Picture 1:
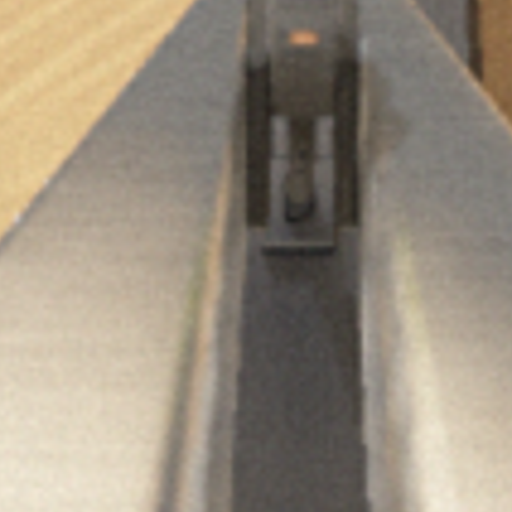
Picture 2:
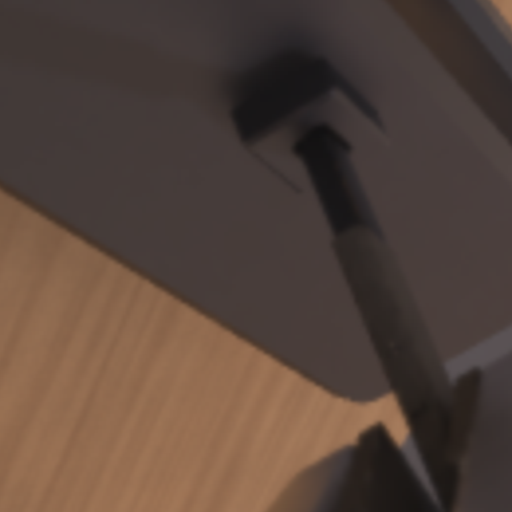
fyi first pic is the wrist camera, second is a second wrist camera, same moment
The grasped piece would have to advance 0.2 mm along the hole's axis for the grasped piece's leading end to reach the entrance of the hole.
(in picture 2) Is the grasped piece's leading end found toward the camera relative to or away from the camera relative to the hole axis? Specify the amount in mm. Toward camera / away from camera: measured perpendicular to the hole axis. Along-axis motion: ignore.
0.0 mm
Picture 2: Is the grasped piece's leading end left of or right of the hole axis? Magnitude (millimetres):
0.0 mm
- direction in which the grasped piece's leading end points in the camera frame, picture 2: [-0.39, -0.81, 0.45]
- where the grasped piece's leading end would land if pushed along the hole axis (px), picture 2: (320, 147)
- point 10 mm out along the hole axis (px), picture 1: (299, 167)
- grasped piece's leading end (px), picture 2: (320, 148)
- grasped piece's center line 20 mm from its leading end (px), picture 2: (415, 371)
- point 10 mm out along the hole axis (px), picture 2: (366, 254)
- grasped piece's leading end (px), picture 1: (299, 198)
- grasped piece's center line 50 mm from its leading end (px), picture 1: (303, 7)
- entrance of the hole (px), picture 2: (320, 147)
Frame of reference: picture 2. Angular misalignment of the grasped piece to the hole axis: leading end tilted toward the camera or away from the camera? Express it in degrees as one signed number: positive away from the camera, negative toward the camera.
-0.1
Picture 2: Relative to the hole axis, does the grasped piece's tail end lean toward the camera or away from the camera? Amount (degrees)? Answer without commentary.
away, 0.1°
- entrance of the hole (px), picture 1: (299, 198)
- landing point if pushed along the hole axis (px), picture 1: (299, 198)
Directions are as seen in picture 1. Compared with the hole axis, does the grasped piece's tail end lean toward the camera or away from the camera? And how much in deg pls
0.0°
